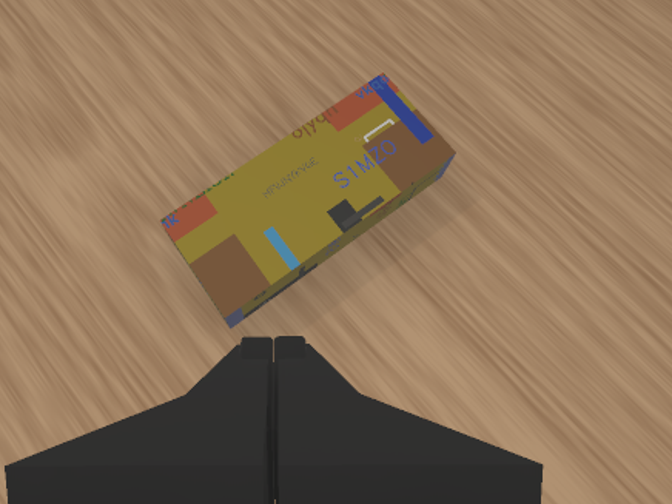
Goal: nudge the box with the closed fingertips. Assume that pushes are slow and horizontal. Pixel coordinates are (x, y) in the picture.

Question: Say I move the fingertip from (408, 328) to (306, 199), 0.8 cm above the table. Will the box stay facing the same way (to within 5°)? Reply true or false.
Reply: true
